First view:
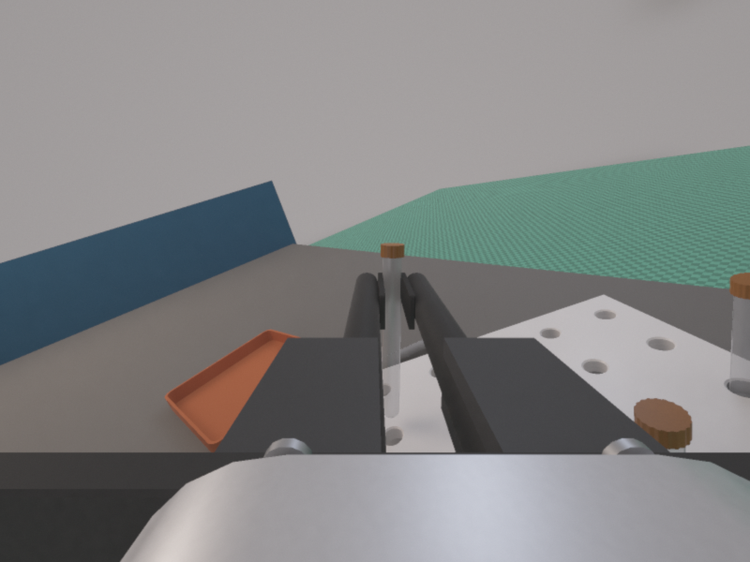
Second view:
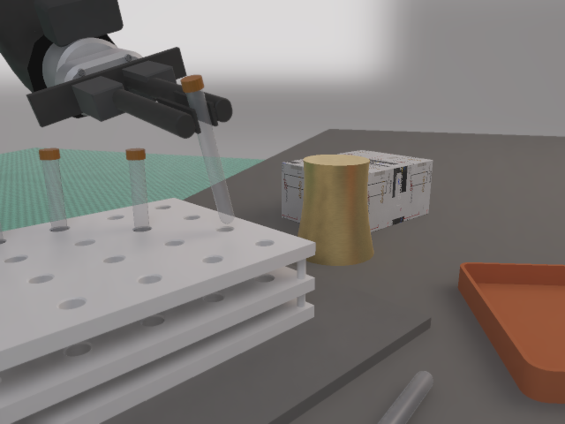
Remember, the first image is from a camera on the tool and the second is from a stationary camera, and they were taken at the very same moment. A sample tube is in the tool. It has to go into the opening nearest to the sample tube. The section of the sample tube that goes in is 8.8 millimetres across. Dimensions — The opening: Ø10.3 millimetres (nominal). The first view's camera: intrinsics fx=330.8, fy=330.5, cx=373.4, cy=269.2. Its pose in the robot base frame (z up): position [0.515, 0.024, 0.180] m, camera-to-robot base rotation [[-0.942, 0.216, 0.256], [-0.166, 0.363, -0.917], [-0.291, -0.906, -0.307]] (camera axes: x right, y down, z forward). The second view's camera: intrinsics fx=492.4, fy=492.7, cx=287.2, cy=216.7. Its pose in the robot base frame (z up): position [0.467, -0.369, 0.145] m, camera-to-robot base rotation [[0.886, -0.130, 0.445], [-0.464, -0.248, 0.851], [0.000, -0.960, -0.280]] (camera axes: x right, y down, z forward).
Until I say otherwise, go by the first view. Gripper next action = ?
Swing the sample tube's upper end 18 degrees to the left and 4 degrees nearer to the camera, pivoting on its tip. Shift the sample tube 2.4 mm to the left and 6.1 mm nearer to the camera. Then slide it straight in.
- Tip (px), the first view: (390, 416)
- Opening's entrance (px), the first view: (392, 435)
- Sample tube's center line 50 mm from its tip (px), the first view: (391, 322)
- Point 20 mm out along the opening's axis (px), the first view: (380, 404)
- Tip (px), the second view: (228, 222)
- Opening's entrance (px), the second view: (224, 229)
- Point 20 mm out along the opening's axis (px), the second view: (223, 197)
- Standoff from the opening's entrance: 5.9 mm
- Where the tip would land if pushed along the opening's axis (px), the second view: (228, 232)
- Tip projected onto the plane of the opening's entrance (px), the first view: (393, 425)
